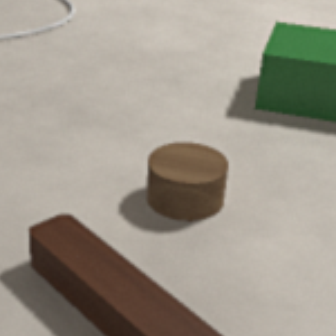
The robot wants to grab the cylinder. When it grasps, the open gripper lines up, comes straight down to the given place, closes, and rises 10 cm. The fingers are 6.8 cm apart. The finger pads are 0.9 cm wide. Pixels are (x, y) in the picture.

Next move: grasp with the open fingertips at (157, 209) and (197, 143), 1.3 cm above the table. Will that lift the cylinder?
Yes.
